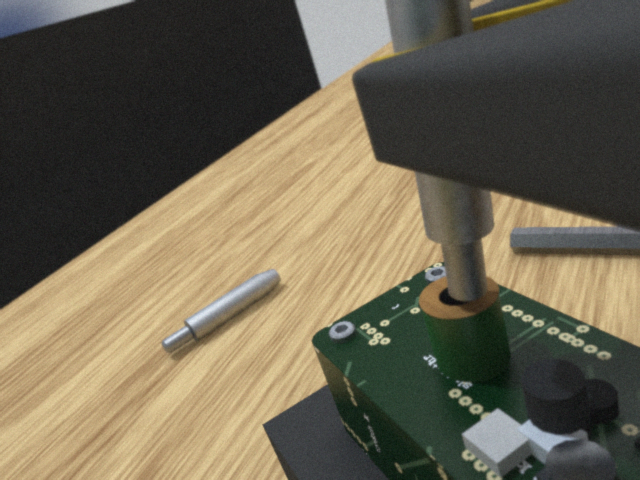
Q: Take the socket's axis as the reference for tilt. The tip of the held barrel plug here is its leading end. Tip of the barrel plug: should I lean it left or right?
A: Right.
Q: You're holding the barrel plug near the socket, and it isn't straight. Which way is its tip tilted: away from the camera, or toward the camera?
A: away
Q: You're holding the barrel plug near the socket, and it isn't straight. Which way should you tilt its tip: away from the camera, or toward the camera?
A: toward
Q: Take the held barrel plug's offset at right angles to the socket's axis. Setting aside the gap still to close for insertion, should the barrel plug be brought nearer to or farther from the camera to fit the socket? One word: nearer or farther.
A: farther
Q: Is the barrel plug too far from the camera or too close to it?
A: Too close to the camera, by 2 mm.
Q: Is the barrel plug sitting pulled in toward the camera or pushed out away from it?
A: Pulled in toward the camera, 2 mm.
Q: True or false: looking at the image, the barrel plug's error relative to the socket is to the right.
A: True
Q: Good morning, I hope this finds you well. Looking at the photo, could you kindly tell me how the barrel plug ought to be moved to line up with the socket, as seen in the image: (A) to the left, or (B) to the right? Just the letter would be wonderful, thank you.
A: A
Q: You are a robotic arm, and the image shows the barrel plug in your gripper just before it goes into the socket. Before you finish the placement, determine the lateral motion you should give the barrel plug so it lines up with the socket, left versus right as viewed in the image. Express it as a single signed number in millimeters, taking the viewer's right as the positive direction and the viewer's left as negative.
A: -1 mm
